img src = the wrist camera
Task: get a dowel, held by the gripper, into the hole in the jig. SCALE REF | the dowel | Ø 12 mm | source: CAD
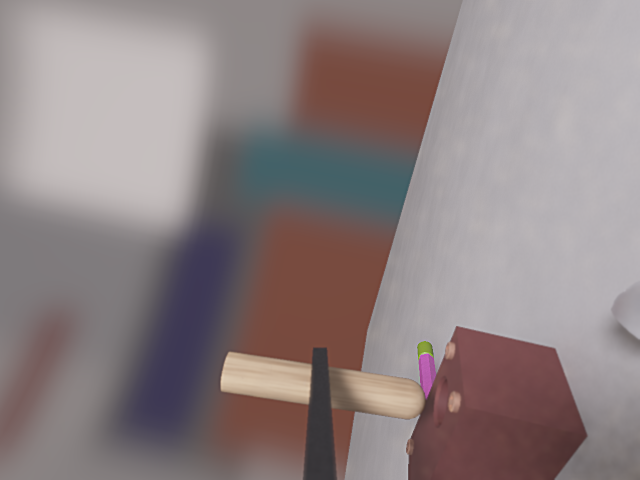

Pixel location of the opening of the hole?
(440, 401)
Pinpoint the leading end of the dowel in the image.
(424, 401)
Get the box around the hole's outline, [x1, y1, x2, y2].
[434, 378, 447, 424]
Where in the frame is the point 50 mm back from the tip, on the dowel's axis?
(265, 377)
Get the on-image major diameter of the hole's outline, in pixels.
47 px
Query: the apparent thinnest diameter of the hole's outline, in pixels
11 px
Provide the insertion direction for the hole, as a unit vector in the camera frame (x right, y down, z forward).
[0.97, 0.21, -0.08]
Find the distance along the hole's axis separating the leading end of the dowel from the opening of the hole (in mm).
4.1 mm
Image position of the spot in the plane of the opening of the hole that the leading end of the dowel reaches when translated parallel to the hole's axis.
(438, 404)
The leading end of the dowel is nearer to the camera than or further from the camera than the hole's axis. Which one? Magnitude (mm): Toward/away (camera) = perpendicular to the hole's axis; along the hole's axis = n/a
further, 2.5 mm
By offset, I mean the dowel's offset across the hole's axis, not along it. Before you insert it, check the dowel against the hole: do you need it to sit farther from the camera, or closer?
Closer
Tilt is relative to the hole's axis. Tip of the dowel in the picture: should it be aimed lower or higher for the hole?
lower
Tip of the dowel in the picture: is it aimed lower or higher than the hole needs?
higher
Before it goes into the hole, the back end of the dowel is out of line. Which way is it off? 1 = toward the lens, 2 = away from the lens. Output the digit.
1
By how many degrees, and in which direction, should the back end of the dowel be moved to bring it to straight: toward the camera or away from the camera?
3°, away from the camera
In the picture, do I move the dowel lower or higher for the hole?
Move it higher in the picture.
